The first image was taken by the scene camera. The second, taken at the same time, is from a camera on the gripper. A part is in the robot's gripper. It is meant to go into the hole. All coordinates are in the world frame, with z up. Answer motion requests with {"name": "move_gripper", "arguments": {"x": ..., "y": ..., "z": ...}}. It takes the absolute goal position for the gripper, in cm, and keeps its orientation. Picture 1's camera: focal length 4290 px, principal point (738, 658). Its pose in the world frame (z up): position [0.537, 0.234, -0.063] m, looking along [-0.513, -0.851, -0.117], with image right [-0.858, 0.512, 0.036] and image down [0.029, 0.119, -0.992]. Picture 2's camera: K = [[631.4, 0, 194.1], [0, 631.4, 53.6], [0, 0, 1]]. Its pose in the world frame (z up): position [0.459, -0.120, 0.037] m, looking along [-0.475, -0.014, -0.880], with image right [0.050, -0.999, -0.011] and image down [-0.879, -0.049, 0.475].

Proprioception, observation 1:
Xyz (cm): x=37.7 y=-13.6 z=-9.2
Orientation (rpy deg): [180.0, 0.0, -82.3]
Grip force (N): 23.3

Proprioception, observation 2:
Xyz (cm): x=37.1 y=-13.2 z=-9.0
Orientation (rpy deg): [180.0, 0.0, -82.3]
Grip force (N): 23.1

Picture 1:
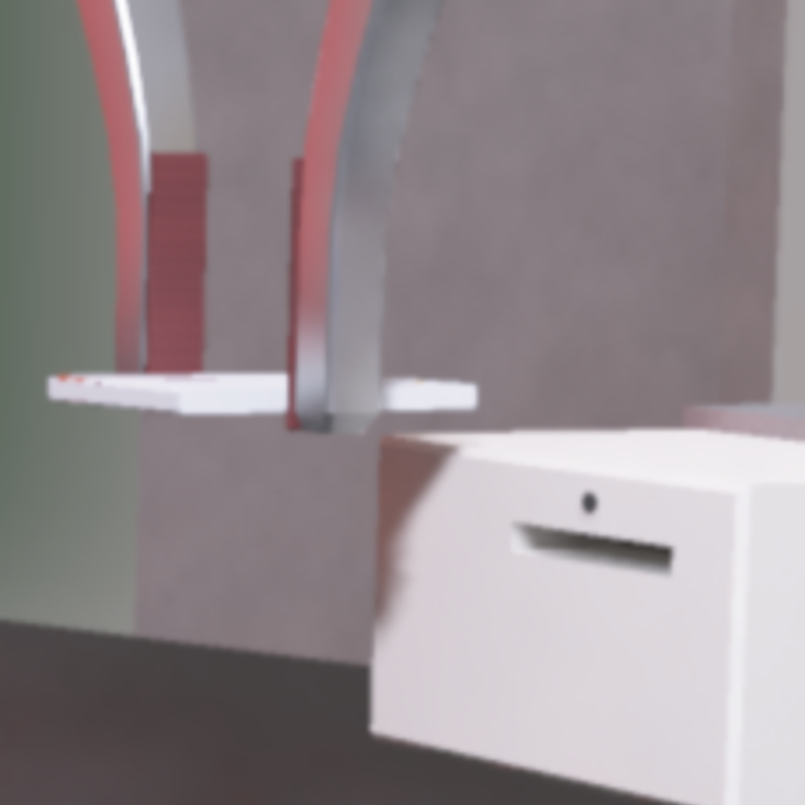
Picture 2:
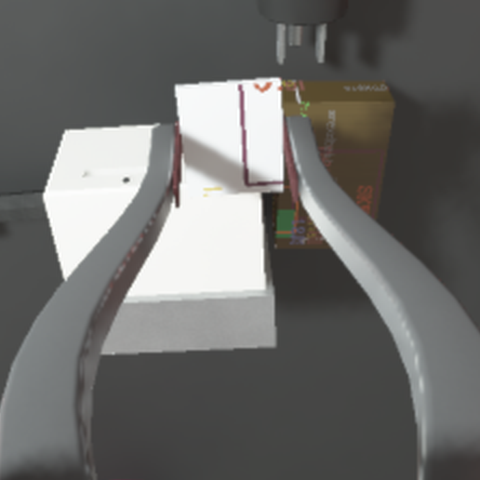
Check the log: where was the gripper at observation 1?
x=37.7 y=-13.6 z=-9.2
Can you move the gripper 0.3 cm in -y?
{"name": "move_gripper", "arguments": {"x": 37.1, "y": -13.5, "z": -9.0}}
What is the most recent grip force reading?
23.1 N
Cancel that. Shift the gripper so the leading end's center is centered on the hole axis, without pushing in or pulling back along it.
{"name": "move_gripper", "arguments": {"x": 36.7, "y": -10.3, "z": -10.3}}
